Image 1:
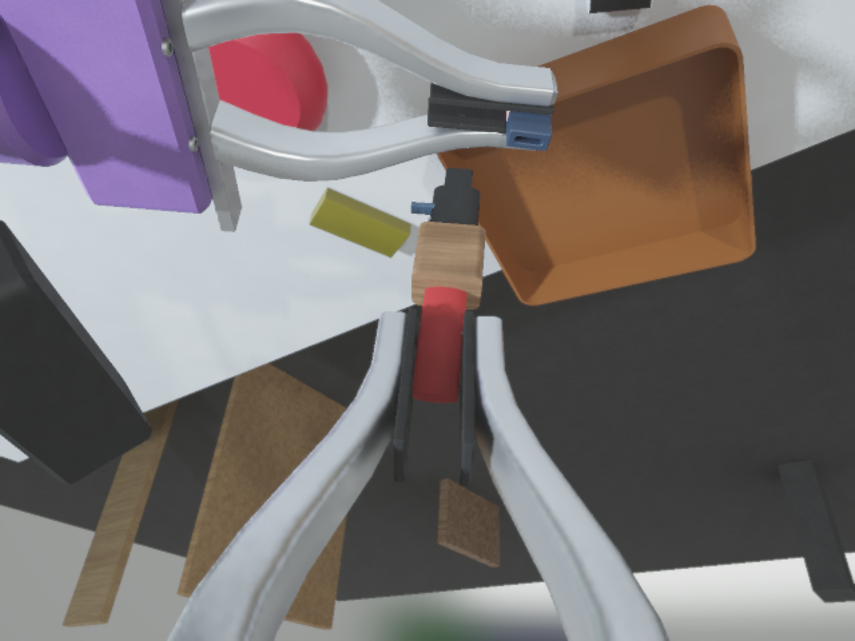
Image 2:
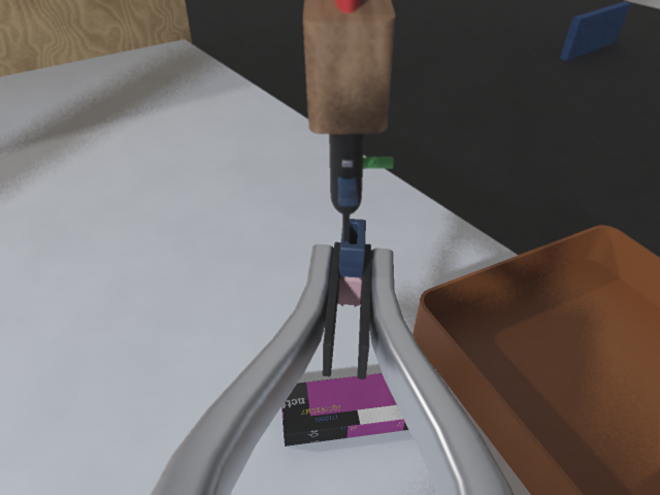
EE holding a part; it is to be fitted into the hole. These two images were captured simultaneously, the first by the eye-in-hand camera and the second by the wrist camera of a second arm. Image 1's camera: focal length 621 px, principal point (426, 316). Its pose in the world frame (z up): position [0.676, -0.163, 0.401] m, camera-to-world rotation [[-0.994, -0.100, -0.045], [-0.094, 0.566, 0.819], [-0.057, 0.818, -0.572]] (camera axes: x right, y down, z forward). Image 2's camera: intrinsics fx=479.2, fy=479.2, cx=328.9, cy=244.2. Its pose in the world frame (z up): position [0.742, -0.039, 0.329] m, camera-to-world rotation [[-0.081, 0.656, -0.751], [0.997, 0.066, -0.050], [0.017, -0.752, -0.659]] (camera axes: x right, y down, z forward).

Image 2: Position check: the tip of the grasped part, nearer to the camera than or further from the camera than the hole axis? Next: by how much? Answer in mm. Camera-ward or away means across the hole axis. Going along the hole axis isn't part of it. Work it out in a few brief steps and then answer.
Image 2: tip at (345, 229), hole at (353, 233)
Image 1: tip at (459, 170), hole at (528, 141)
Let g be the gap along the axis, d the offset away from image 2's camera, and s the offset to the right in image 2
s ≈ -1.9 mm
In image 2 it looks 0.6 mm out along the axis: 0.76 g + 0.66 d + 0.01 s = 0.6
In image 1 it looks -19.8 mm across the axis (right is positive): 0.97 d - 0.23 s = -19.8
Solving: g = 18.9 mm, d = -20.9 mm
Answer: 20.9 mm nearer
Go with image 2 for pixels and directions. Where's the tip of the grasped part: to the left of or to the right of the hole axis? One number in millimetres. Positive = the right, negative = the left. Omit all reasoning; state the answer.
-1.9
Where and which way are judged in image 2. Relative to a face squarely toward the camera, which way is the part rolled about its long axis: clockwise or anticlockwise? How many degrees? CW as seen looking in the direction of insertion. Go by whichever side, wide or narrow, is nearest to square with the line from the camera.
2° anticlockwise
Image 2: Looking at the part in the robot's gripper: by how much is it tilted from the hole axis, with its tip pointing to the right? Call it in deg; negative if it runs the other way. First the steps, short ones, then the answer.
Tip at (345, 229)
30 mm back along its center line: (346, 98)
If it were straight, that would be at (352, 96)
The difference has a component of 5.6 px to the left
At about 5.87 px/mm, that's 5.6 / 5.87 = 1.0 mm
Its tail end leans asin(1.0 / 30) = 2° that way, so its tip points to the right
Answer: 2
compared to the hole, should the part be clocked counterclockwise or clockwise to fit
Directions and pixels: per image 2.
clockwise
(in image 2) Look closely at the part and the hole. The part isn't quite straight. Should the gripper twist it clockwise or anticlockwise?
clockwise
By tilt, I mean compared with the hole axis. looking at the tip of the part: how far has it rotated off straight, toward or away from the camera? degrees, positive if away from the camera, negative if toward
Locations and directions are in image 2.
+2°
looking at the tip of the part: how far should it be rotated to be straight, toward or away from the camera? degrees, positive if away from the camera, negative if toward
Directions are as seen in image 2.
-2°
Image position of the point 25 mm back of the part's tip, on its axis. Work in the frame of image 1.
(452, 232)
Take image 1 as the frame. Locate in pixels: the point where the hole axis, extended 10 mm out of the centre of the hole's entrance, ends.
(529, 163)
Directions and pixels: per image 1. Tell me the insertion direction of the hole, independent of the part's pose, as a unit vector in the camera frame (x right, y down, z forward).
[0.08, -0.82, 0.57]
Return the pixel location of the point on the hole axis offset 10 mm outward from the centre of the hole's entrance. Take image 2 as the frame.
(355, 203)
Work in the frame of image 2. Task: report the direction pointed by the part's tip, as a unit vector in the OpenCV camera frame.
[0.02, 0.72, 0.69]
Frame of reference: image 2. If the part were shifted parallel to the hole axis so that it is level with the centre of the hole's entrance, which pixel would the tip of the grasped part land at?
(342, 289)
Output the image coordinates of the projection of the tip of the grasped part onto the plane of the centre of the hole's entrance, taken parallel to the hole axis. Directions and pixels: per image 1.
(462, 128)
